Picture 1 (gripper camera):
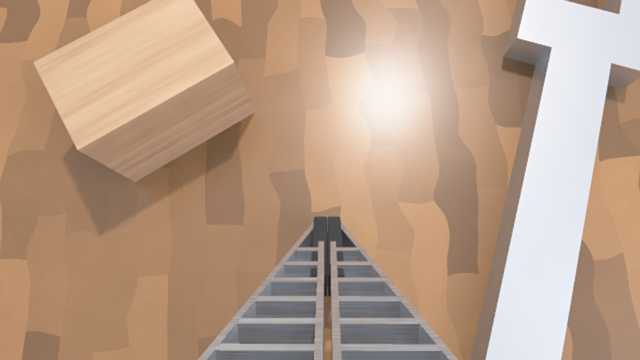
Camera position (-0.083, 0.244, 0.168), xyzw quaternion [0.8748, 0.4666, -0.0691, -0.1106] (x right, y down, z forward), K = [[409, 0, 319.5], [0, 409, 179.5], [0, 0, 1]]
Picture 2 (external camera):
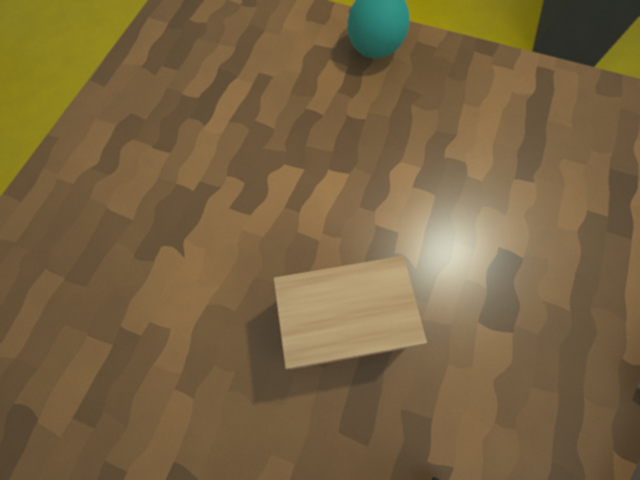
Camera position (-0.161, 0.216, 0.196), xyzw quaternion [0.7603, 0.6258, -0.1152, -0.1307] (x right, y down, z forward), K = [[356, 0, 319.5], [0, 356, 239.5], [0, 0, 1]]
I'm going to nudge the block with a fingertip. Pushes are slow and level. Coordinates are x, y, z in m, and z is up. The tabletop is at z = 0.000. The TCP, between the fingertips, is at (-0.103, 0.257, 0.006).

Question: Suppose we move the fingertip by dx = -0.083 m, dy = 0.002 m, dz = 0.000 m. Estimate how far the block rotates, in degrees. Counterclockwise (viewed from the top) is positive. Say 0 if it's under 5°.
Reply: 31
